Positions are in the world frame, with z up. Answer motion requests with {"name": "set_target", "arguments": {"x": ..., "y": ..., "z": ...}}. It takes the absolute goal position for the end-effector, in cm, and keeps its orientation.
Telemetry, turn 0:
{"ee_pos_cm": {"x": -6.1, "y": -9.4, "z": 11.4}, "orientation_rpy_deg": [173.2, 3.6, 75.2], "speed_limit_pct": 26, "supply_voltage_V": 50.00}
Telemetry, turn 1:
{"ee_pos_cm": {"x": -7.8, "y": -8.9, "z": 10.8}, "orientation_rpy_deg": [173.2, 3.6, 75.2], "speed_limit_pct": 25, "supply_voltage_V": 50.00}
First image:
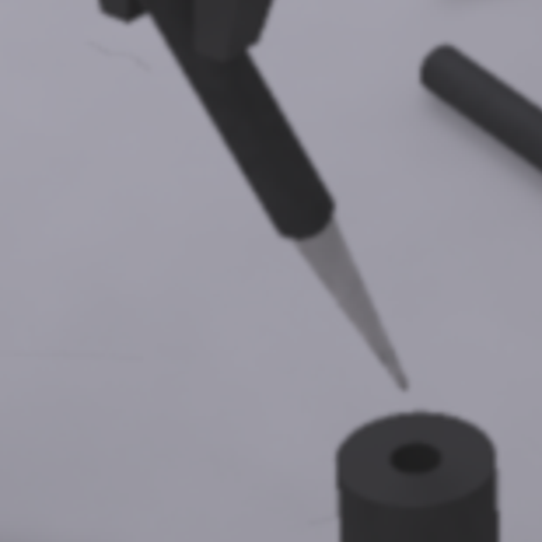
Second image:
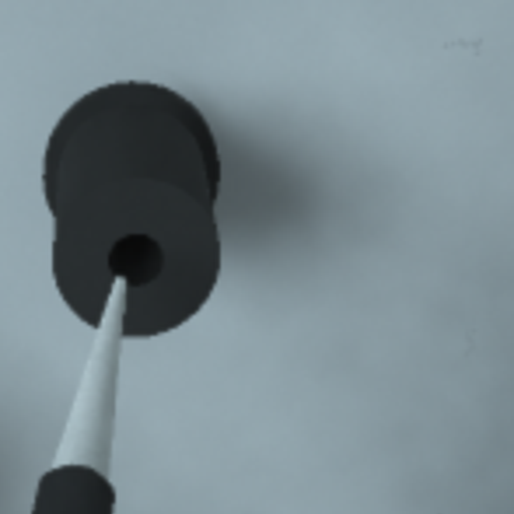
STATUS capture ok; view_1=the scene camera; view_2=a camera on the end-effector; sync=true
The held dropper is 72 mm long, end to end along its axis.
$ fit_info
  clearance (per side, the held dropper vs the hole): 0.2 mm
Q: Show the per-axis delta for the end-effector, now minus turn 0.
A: {"x": -1.7, "y": 0.5, "z": -0.6}

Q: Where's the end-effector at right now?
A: {"x": -7.8, "y": -8.9, "z": 10.8}

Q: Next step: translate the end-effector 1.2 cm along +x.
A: {"name": "set_target", "arguments": {"x": -6.6, "y": -8.9, "z": 10.8}}
